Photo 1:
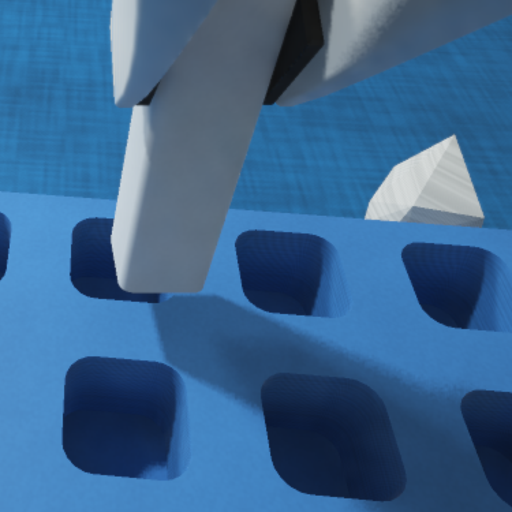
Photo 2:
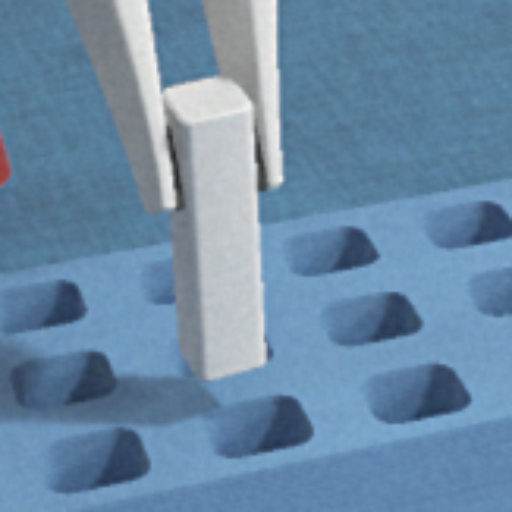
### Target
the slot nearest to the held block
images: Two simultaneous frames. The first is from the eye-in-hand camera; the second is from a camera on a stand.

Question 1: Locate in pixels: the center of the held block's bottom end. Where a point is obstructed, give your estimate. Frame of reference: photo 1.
(155, 263)
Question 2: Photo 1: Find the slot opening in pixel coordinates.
(122, 257)
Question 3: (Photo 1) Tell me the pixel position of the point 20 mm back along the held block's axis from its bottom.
(177, 171)
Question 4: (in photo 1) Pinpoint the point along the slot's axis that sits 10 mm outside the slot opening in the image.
(130, 223)
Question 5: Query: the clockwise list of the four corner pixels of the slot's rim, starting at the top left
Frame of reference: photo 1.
(72, 215), (171, 223), (179, 305), (68, 296)
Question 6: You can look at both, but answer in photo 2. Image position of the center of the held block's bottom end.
(222, 356)
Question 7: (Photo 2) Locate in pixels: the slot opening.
(257, 426)
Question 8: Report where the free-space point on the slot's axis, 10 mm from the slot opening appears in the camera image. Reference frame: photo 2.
(254, 380)
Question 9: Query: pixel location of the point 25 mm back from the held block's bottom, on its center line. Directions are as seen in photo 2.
(215, 248)
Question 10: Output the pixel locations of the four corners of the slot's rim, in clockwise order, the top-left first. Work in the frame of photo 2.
(195, 411), (294, 390), (320, 441), (218, 462)
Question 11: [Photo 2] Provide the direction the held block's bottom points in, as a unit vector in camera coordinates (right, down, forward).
[0.00, 0.91, 0.42]
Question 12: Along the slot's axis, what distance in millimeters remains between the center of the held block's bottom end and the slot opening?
11 mm
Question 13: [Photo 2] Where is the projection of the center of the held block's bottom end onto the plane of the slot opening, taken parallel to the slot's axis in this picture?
(225, 405)
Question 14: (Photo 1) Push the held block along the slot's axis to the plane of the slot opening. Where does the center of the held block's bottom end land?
(145, 300)
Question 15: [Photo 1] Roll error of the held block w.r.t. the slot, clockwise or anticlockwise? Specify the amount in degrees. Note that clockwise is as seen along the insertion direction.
6 degrees anticlockwise
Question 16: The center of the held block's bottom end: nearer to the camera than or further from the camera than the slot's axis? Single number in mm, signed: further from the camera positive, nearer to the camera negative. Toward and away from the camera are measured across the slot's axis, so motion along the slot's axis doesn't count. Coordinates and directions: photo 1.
-9
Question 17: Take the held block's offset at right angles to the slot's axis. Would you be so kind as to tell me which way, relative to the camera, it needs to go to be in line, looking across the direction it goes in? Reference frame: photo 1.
Away from the camera
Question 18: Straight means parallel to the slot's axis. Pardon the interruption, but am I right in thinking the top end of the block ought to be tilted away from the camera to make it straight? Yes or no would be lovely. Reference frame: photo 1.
No
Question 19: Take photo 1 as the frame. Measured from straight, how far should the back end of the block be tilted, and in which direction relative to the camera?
5°, toward the camera
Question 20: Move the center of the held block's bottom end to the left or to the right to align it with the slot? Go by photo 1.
left
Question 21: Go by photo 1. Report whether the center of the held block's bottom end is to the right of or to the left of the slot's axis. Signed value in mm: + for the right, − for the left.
6
